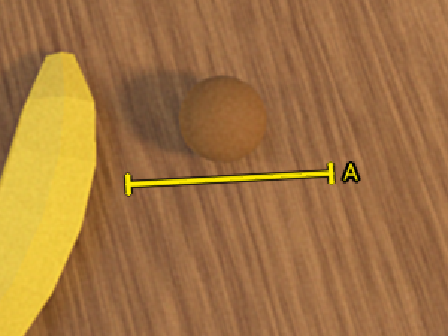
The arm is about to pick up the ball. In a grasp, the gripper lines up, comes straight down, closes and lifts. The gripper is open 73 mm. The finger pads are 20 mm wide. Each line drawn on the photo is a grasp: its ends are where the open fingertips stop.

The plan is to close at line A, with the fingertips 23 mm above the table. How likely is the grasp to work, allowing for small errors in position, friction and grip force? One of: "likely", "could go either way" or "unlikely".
unlikely
